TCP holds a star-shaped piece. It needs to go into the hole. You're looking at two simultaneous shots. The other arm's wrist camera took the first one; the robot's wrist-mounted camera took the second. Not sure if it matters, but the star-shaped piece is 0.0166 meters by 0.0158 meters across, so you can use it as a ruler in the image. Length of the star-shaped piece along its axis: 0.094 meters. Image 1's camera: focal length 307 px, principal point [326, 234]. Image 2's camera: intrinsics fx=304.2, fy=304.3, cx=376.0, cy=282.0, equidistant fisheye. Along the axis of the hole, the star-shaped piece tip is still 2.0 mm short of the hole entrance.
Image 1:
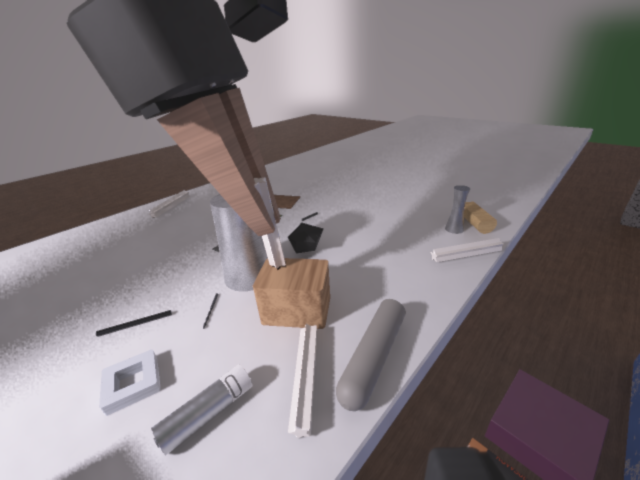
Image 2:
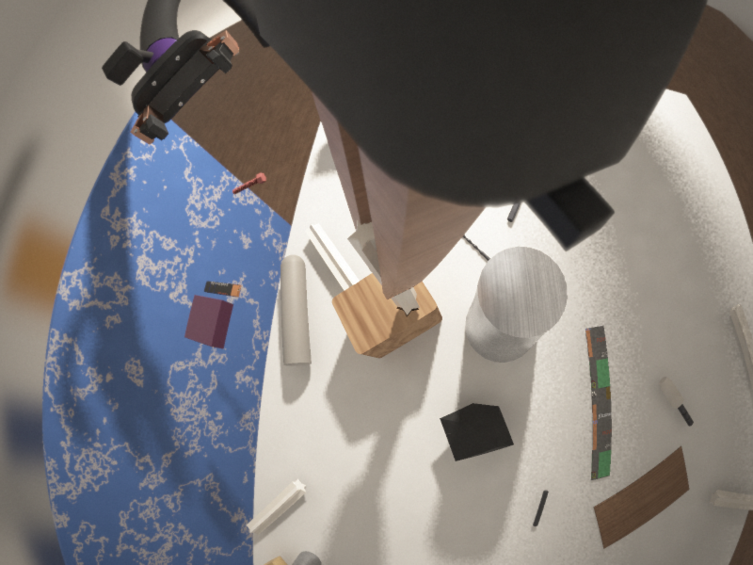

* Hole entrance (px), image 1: [279, 265]
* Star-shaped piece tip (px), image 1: [278, 263]
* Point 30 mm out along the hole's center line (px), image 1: [276, 240]
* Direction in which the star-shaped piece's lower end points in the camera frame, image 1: [0.10, 0.81, 0.58]
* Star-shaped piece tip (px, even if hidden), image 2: [408, 303]
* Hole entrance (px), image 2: [407, 305]
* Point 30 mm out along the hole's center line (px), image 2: [398, 294]
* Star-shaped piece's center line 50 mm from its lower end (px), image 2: [390, 274]
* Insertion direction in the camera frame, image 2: [0.29, 0.30, 0.91]
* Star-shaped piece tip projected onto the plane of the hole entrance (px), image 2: [409, 304]
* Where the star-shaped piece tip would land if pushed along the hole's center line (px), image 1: [278, 265]
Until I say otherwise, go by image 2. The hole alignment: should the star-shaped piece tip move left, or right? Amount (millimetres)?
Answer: Left, 1.1 mm
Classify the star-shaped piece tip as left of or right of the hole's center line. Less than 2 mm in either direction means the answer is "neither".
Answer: neither
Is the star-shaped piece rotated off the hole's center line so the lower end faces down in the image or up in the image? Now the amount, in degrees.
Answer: Down, 5.8°
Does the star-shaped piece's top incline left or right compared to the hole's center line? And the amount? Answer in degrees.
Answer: Left, 0.5°
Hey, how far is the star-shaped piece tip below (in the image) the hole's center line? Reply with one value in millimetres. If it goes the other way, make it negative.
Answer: -0.6
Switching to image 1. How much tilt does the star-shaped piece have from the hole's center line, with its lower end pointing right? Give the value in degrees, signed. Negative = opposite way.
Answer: 4.0
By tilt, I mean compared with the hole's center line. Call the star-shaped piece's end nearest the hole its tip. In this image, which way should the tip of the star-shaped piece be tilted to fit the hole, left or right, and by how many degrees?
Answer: Left, 4.0 degrees
